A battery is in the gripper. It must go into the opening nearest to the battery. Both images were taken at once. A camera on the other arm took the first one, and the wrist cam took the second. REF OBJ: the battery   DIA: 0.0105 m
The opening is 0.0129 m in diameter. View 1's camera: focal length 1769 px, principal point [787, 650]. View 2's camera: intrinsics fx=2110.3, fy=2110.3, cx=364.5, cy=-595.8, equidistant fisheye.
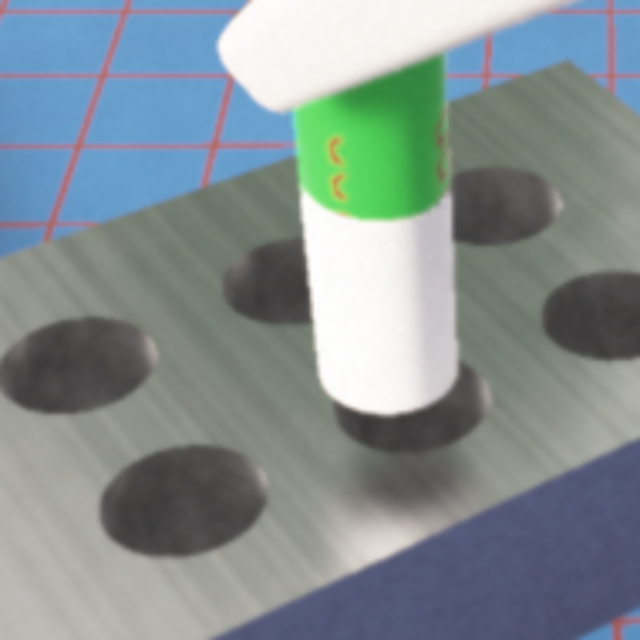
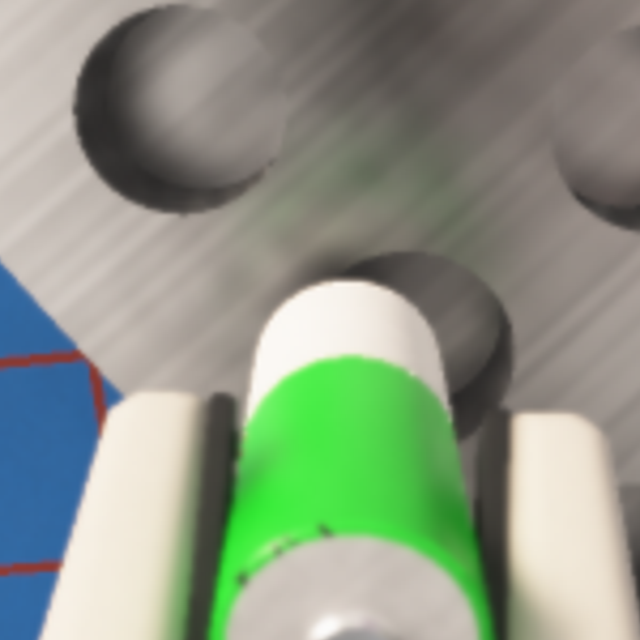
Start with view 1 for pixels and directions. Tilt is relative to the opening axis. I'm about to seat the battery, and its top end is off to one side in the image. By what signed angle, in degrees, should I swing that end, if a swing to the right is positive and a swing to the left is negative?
-4°
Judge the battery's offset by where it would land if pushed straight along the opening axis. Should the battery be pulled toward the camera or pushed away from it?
pushed
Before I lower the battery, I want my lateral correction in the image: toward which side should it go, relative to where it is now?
The right.
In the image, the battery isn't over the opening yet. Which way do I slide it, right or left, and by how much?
Right, 1.4 mm
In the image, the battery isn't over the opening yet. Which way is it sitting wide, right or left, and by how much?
Left, 1.4 mm
